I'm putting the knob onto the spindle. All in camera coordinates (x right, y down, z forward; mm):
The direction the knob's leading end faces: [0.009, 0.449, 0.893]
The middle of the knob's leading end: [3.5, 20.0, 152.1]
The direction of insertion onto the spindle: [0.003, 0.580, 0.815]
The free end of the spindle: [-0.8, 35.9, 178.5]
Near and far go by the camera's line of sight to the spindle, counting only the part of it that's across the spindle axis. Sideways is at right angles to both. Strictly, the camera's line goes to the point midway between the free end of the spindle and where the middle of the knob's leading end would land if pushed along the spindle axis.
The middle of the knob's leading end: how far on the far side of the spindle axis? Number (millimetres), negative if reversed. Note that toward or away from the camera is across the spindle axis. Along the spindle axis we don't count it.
-2.3

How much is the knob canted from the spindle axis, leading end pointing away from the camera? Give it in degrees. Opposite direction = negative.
8.7

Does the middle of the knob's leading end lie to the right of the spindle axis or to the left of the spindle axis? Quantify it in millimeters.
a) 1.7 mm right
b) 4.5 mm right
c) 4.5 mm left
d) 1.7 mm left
b

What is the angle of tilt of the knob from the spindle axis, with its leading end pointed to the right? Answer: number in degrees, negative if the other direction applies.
0.2
